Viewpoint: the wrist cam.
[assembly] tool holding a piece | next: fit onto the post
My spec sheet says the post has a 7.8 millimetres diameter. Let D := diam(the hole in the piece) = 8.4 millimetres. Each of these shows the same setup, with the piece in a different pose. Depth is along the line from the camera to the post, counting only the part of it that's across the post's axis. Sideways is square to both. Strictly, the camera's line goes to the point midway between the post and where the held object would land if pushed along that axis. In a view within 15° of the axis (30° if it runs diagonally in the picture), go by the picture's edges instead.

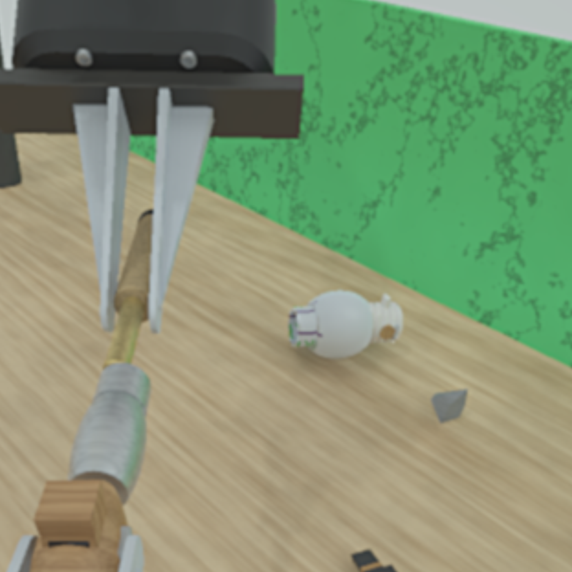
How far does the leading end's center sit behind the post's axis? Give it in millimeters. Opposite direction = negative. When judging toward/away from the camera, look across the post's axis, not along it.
-4.2
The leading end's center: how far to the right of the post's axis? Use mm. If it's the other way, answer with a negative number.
+3.5
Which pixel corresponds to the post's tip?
x=115, y=372
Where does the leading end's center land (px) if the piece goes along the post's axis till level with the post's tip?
x=130, y=365

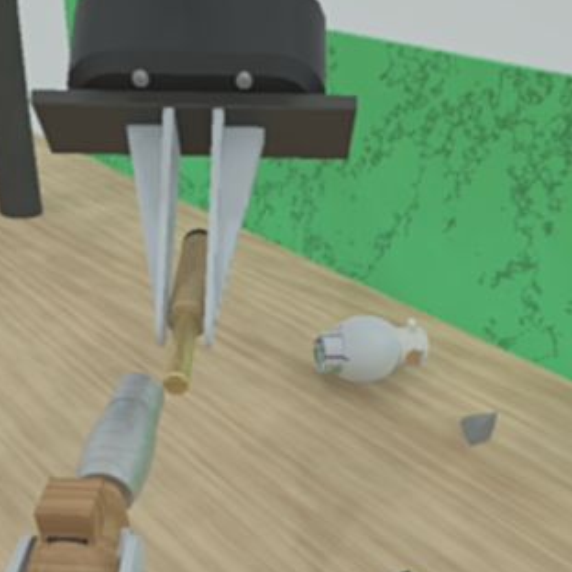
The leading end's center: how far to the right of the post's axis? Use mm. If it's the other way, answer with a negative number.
-9.3
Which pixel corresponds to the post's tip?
x=175, y=385
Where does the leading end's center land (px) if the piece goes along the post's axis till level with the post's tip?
x=142, y=384

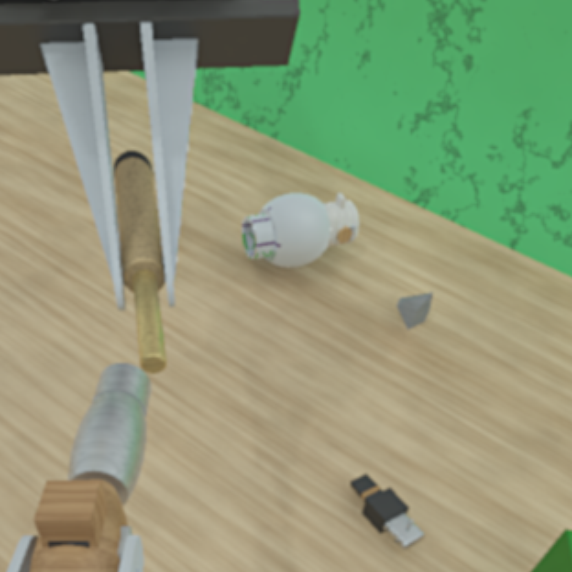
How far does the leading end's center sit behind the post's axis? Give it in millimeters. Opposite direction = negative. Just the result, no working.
+1.0
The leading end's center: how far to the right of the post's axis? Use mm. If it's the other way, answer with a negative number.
-8.3
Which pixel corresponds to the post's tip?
x=153, y=365
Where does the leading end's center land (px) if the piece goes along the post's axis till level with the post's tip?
x=124, y=369

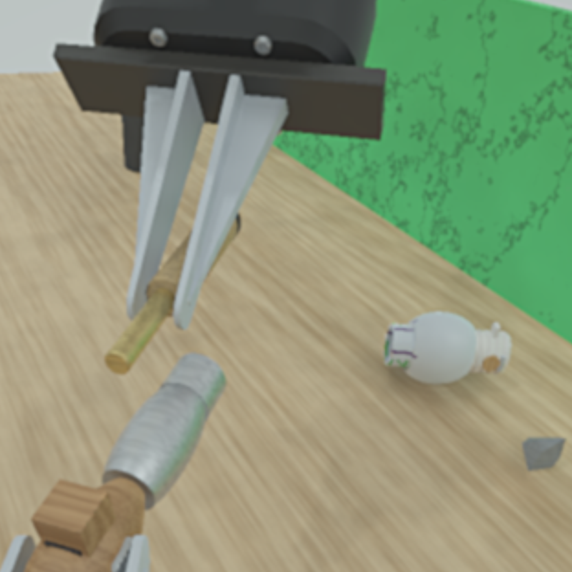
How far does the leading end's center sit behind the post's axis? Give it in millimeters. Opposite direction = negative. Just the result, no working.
-15.4
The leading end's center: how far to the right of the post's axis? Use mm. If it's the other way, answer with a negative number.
+20.6
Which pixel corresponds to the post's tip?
x=116, y=364
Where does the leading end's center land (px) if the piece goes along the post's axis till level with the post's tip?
x=203, y=371

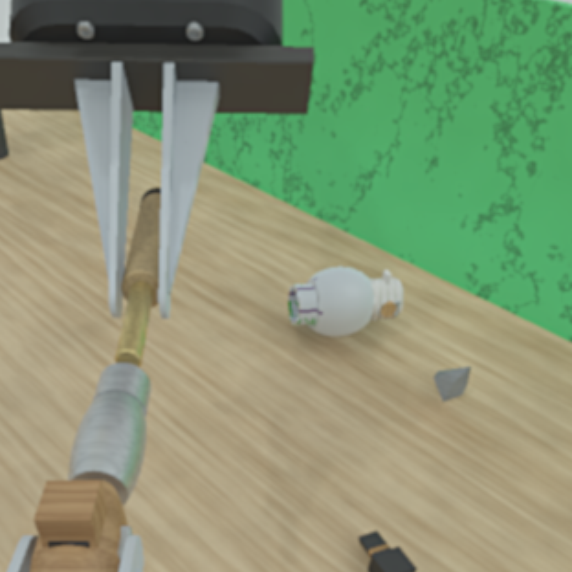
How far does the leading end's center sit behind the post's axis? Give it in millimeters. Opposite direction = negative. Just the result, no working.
+1.3
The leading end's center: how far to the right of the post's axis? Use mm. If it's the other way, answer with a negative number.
+0.5
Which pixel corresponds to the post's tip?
x=128, y=361
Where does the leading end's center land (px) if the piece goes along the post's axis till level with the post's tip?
x=129, y=365
